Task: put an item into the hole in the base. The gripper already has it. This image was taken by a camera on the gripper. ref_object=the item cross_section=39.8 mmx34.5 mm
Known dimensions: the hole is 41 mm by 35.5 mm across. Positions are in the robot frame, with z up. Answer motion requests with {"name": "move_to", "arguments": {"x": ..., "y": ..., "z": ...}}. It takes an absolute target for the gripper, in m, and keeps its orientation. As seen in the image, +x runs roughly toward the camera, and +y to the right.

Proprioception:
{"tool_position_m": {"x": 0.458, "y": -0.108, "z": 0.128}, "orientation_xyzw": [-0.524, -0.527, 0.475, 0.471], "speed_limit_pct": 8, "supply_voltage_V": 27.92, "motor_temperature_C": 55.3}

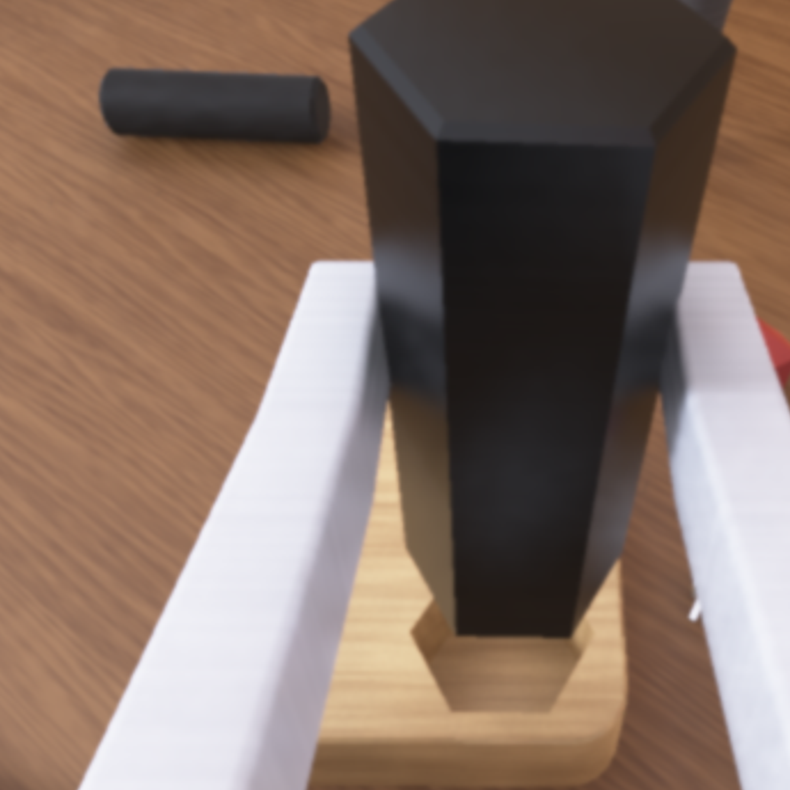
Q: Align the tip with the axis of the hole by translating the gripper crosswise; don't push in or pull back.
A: {"name": "move_to", "arguments": {"x": 0.455, "y": -0.111, "z": 0.128}}
